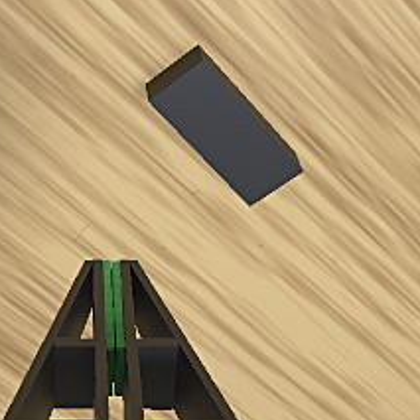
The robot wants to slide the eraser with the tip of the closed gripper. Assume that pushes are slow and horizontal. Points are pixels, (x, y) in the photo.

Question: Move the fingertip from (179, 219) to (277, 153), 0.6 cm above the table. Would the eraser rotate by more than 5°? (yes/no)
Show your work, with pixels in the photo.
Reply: In the photo, it goes mostly right.
The center of mass is at (224, 127).
The push's line passes below the center of mass.
Pushing right, below the center of mass, turns it counterclockwise.
Answer: yes
